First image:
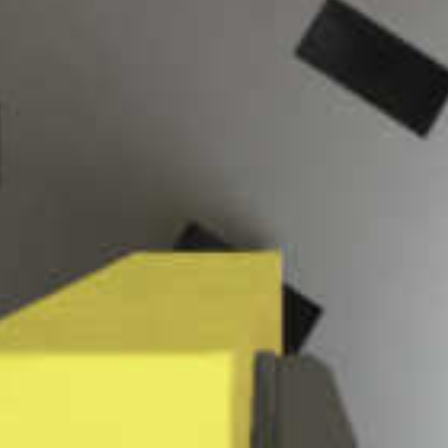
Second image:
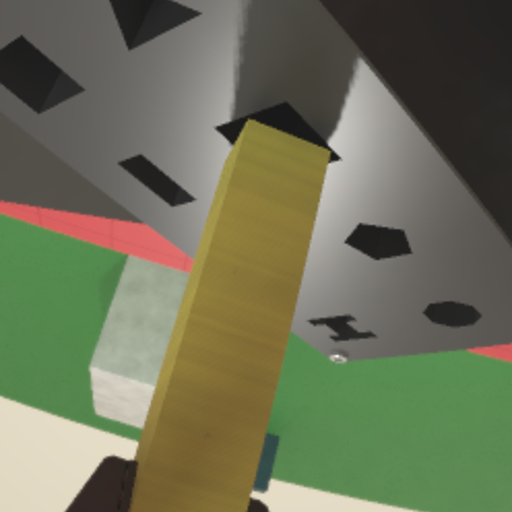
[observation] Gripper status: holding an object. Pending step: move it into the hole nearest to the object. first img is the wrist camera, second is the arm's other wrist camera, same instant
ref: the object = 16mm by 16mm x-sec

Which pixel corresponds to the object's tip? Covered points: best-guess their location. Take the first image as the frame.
(208, 330)
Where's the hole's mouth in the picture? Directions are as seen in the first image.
(213, 336)
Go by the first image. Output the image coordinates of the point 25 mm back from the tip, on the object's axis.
(187, 360)
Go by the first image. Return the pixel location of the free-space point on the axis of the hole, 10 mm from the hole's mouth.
(206, 351)
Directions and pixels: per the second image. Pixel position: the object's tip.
(276, 155)
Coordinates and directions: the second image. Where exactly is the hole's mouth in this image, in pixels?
(278, 143)
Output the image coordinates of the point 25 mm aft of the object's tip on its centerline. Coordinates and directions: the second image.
(244, 273)
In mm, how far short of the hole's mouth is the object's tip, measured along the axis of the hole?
2.1 mm
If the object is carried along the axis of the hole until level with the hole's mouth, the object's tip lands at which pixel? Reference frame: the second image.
(278, 146)
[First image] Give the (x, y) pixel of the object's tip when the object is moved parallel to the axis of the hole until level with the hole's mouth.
(209, 328)
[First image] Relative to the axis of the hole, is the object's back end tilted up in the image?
Yes
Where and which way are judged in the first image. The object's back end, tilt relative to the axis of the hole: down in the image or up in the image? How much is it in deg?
2° up
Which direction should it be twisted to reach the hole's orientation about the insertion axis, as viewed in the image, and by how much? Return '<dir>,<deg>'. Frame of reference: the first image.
clockwise,32
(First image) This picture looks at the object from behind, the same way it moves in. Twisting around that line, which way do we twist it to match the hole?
Clockwise.
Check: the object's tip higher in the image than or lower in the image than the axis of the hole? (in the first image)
Higher
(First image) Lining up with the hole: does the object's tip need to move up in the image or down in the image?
Down
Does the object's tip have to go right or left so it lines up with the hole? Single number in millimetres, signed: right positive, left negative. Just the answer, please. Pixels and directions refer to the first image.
0.4
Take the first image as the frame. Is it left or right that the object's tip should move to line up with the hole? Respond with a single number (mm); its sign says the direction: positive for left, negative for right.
-0.4
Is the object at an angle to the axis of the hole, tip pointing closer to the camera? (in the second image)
Yes
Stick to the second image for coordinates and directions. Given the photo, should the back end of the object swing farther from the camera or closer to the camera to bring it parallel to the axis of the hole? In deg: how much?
2° closer
